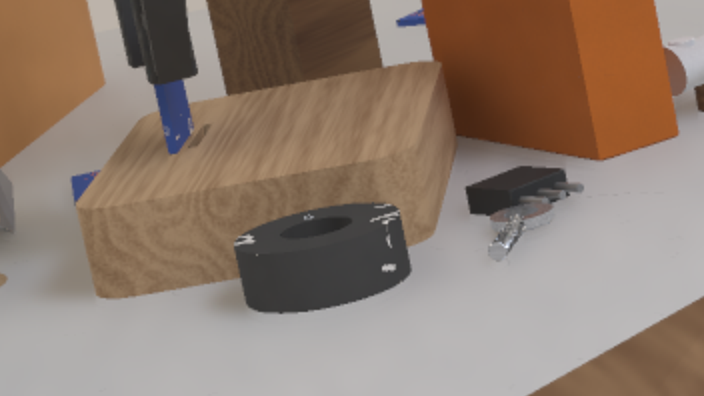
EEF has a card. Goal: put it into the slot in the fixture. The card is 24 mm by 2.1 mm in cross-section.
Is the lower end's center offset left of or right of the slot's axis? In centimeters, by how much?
0.44 cm left
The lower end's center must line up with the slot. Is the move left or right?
Right
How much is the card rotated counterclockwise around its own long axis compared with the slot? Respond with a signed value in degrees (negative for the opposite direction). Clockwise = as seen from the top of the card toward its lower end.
0
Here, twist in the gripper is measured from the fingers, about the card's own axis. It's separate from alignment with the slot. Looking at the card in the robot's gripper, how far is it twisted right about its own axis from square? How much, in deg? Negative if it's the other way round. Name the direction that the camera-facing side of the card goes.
-19
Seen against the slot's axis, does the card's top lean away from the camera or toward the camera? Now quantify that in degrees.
0 deg
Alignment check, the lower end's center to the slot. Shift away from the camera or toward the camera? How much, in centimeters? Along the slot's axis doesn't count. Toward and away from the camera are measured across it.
Can't tell exactly from this view: somewhere between 0.00 cm and 1.10 cm away. I'd look again from closer, or from another side.
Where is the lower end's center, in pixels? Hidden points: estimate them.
[181, 142]
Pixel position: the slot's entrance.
[200, 135]
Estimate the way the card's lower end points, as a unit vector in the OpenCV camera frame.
[0.20, 0.96, 0.20]
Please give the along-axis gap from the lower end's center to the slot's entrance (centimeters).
0.08
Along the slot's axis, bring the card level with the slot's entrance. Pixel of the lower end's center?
[182, 145]
